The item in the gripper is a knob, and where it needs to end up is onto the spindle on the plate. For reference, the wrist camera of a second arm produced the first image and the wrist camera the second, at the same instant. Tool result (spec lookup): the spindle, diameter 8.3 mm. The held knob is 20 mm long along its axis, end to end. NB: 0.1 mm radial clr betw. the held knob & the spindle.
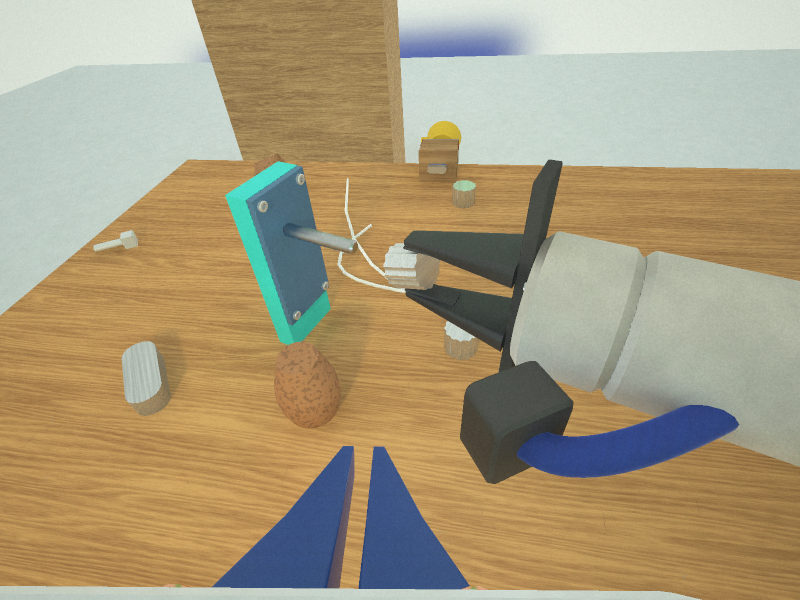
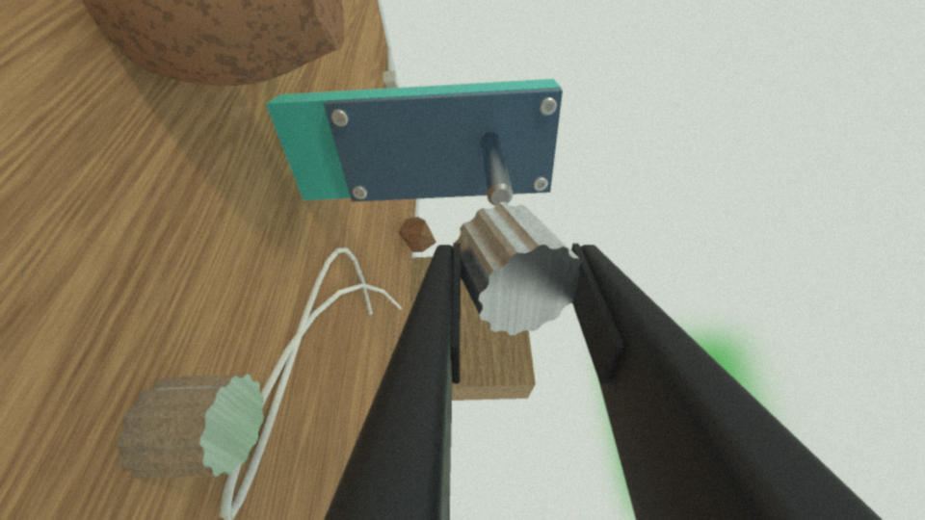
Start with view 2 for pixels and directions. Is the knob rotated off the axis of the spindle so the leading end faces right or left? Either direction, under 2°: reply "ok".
Left
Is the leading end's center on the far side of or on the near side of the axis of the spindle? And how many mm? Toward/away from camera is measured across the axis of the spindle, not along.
2.0 mm to the near side
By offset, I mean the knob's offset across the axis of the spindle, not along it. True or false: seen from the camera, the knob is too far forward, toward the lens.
True
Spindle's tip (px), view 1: [355, 247]
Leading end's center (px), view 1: [397, 265]
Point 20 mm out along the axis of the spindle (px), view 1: [386, 256]
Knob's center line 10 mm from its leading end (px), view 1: [412, 266]
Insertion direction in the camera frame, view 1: [-0.89, -0.27, 0.37]
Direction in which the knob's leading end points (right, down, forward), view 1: [-0.80, -0.08, 0.59]
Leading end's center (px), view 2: [497, 245]
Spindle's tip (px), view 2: [500, 197]
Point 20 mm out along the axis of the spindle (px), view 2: [506, 233]
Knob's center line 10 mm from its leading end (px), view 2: [513, 267]
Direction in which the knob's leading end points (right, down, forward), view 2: [-0.29, -0.55, 0.78]
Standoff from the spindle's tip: 27.6 mm
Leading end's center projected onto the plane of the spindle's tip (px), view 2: [490, 193]
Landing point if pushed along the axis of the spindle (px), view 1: [354, 253]
